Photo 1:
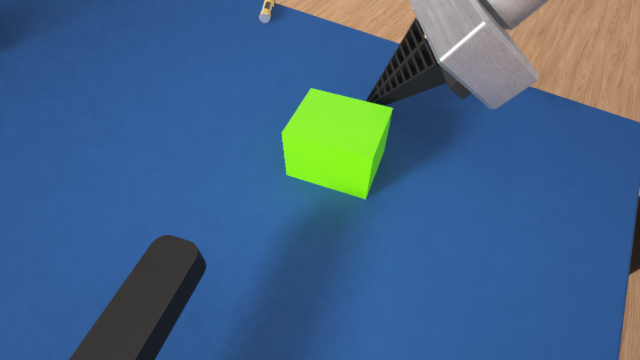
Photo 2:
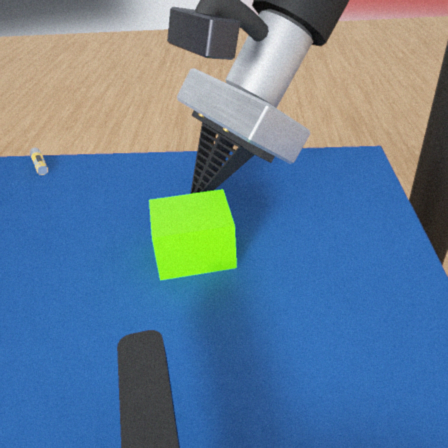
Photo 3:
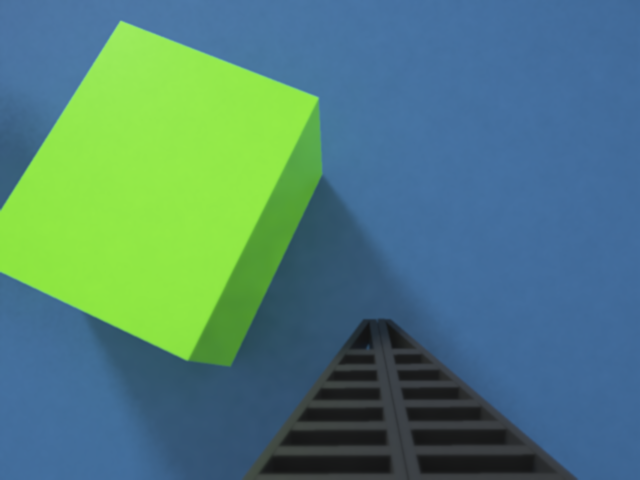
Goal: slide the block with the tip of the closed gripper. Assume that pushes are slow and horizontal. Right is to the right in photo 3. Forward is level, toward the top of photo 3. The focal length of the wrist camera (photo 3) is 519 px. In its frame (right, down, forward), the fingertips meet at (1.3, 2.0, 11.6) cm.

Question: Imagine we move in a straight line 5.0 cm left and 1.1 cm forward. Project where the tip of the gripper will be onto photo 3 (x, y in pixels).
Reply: (156, 282)

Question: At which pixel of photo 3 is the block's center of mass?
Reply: (180, 207)

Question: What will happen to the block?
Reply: It slides, and turns clockwise by about 35° (seen from above).

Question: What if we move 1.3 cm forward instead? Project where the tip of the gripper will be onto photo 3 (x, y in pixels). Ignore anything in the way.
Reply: (374, 272)

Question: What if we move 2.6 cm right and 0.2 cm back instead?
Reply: (494, 340)

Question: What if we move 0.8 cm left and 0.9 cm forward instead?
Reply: (338, 291)

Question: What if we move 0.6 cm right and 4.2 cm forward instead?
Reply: (398, 155)

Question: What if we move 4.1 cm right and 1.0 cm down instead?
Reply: (543, 333)
